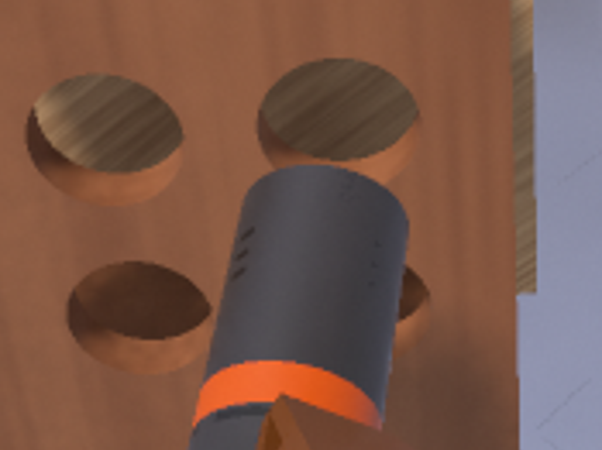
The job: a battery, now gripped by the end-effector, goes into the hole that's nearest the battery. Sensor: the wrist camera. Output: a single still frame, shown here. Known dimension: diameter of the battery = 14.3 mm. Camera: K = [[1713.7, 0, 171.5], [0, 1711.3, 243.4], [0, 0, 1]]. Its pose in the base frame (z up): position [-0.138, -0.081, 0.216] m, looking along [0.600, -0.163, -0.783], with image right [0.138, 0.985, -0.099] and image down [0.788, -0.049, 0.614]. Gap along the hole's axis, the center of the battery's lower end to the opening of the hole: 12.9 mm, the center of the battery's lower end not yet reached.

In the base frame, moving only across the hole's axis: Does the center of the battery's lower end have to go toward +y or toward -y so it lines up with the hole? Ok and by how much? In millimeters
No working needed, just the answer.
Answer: +y, 0.9 mm

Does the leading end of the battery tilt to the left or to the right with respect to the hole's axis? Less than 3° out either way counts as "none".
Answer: Right

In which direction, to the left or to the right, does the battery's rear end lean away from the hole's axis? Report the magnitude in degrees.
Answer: Left, 6°

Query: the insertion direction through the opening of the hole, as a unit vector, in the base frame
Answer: [0.00, 0.00, -1.00]

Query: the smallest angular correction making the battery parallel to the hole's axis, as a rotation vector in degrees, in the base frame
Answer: [-7, -12, 0]

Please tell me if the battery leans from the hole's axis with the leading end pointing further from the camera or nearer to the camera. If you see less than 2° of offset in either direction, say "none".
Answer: Nearer

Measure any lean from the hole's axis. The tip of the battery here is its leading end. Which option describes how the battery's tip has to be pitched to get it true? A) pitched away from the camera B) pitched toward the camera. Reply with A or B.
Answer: A

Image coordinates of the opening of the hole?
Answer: (338, 128)

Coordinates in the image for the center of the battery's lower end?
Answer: (325, 217)

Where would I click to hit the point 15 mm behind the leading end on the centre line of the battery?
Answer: (299, 360)

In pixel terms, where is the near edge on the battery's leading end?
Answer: (325, 161)

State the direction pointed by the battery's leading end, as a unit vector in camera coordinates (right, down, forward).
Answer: [0.19, -0.77, 0.61]

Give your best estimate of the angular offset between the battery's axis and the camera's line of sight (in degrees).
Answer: 50°

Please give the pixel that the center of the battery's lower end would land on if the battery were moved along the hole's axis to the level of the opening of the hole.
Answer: (329, 132)
